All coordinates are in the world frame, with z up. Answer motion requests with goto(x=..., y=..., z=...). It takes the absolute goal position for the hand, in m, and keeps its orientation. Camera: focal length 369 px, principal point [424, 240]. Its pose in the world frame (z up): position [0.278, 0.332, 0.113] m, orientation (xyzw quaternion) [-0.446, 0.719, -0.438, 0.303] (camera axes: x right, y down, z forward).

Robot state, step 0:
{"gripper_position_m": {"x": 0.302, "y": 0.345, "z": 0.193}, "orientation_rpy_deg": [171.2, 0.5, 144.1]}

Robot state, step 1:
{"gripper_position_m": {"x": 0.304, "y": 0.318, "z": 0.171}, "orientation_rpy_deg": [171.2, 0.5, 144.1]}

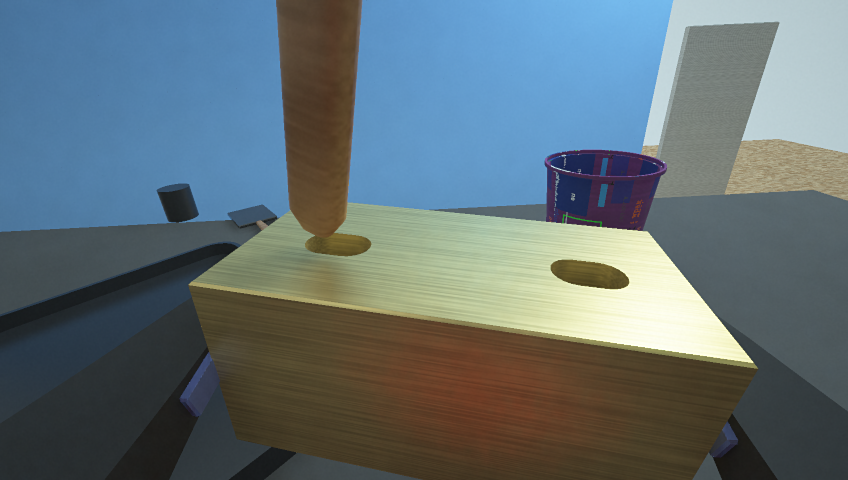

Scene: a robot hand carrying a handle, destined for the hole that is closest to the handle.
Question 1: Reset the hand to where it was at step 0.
goto(x=0.302, y=0.345, z=0.193)
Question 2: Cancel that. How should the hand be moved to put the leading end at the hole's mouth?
goto(x=0.303, y=0.315, z=0.167)
